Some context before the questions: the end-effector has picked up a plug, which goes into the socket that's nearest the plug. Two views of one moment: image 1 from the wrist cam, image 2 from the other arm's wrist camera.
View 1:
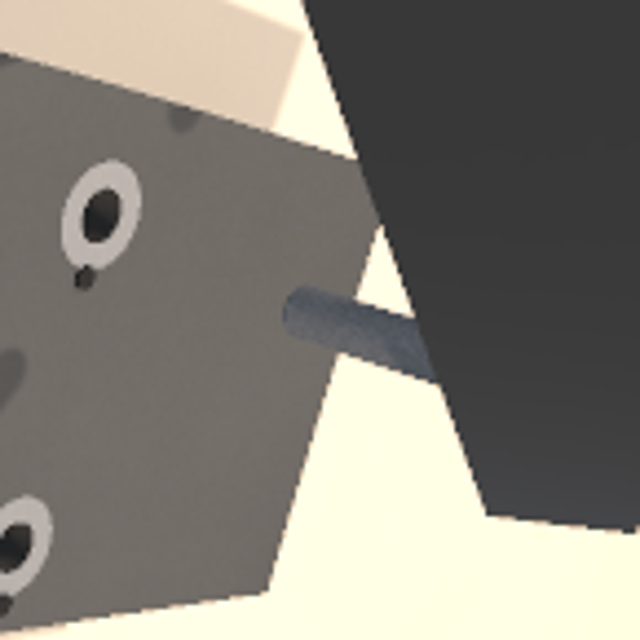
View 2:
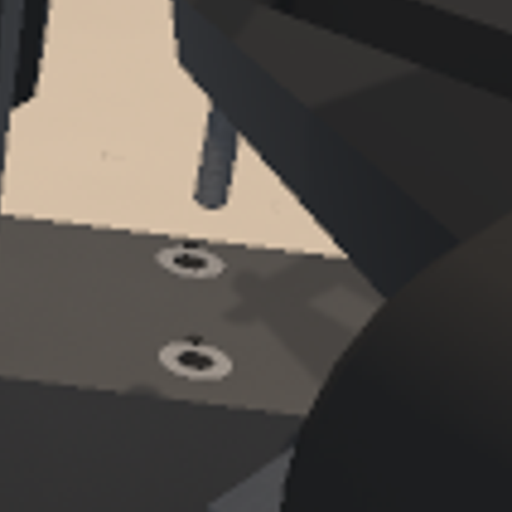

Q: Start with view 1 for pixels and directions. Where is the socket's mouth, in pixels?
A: [101, 215]

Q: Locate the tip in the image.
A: [294, 309]

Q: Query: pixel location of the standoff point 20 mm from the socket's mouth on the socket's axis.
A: [296, 285]

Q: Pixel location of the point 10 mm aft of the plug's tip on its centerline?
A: [406, 345]

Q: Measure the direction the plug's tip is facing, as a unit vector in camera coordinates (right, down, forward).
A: [-0.87, -0.33, 0.35]

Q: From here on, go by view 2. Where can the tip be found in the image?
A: [209, 204]

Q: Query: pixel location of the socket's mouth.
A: [195, 360]

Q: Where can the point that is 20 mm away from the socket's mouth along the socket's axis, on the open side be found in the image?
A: [222, 208]

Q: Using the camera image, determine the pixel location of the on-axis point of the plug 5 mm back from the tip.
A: [216, 165]

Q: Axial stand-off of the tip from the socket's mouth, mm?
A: 19.6 mm

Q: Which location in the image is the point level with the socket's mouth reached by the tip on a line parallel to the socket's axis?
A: [183, 352]

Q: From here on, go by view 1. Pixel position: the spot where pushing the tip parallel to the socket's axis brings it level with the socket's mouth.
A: [106, 240]

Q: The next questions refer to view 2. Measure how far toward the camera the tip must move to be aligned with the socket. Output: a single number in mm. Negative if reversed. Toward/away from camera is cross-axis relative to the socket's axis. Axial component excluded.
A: 1.7

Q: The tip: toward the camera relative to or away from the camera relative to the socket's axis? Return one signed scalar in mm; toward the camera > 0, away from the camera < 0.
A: -1.7

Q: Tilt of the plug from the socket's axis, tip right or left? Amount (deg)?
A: left, 1°

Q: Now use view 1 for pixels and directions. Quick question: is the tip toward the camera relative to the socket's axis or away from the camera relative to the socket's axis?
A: away

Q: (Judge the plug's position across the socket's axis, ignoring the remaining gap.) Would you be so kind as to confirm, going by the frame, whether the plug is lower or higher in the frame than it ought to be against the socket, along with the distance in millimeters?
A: Lower, 1.7 mm

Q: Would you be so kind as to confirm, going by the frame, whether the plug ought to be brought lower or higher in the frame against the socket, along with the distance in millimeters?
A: Higher, 1.7 mm
